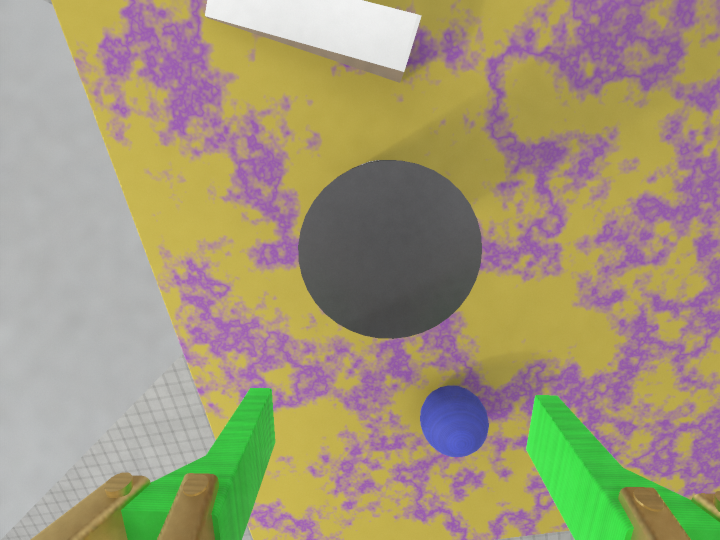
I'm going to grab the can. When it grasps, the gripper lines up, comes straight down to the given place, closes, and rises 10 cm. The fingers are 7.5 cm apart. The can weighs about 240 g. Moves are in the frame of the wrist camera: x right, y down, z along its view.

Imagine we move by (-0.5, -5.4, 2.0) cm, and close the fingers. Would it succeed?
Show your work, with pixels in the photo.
Open fingertips: (271, 240) and (488, 243)
Their height above the table: 11.2 cm
Way in: clear.
The fingers overlap it by 2.2 cm from their tips.
Width at the pads: 5.2 cm
Once gripped, the pads press on it head-on.
Weight: about 240 g
Center of mass: (382, 219), 0.1 cm horizontally from the middle of where it's gripped
The pads can hold that.
Answer: Yes
